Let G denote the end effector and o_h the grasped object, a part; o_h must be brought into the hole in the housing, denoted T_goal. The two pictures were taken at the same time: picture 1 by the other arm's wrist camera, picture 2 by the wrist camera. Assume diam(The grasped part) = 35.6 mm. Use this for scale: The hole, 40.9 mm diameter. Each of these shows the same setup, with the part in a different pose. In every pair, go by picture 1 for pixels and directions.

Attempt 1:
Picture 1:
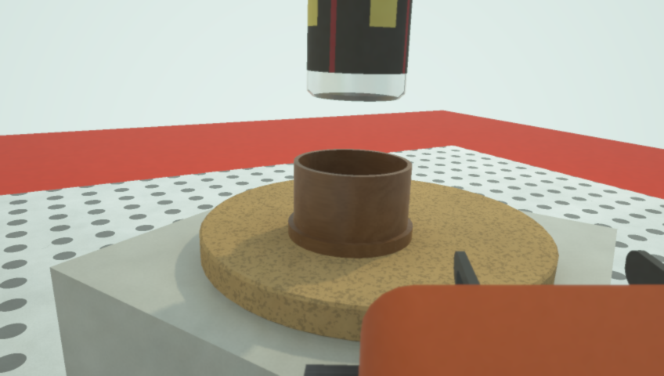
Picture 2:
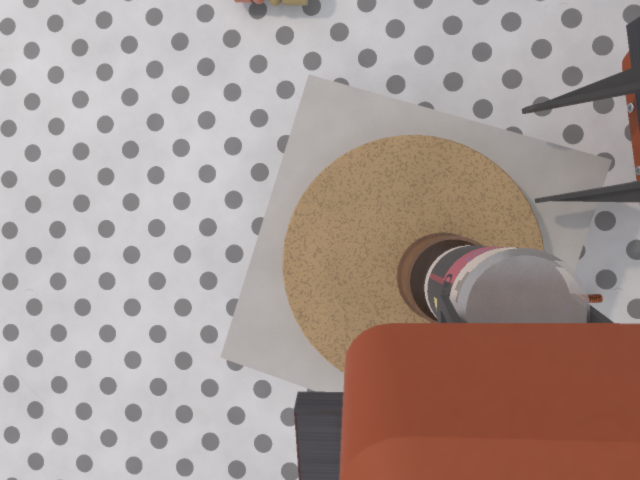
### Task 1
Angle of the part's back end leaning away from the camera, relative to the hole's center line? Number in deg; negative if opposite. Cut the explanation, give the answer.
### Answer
0
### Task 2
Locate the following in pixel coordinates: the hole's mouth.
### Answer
[352, 161]
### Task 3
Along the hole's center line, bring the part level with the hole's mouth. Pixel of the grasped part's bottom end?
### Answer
[352, 161]

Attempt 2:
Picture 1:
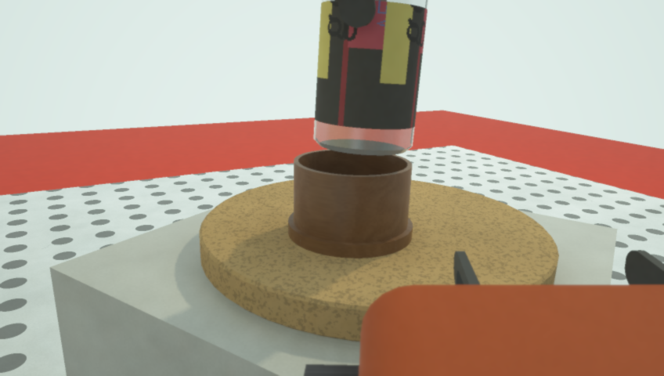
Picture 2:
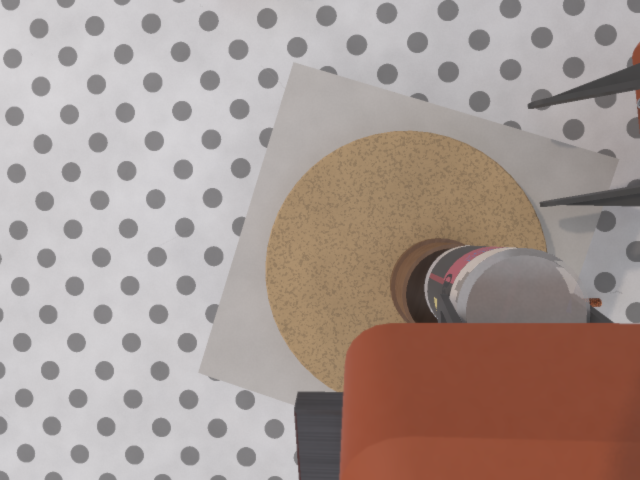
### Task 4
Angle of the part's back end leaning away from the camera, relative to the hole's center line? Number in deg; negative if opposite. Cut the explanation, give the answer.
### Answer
2
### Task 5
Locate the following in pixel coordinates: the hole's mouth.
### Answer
[352, 161]
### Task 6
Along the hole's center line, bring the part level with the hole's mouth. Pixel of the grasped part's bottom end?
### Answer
[361, 164]

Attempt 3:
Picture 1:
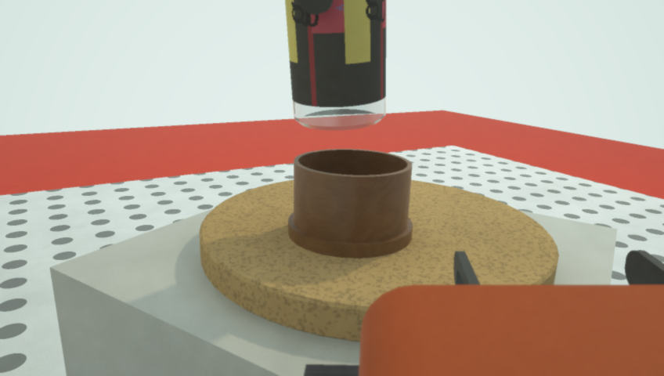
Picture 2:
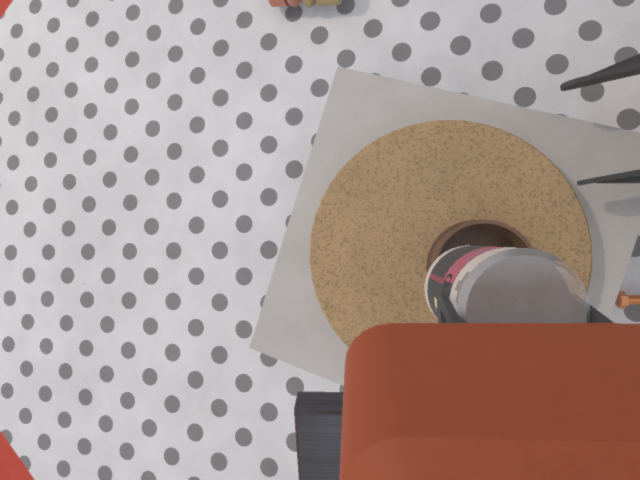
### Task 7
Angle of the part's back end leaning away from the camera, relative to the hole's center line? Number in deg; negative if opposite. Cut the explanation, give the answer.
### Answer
-7
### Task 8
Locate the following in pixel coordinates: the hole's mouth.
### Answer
[352, 161]
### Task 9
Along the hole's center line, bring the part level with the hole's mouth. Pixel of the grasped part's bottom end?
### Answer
[338, 154]
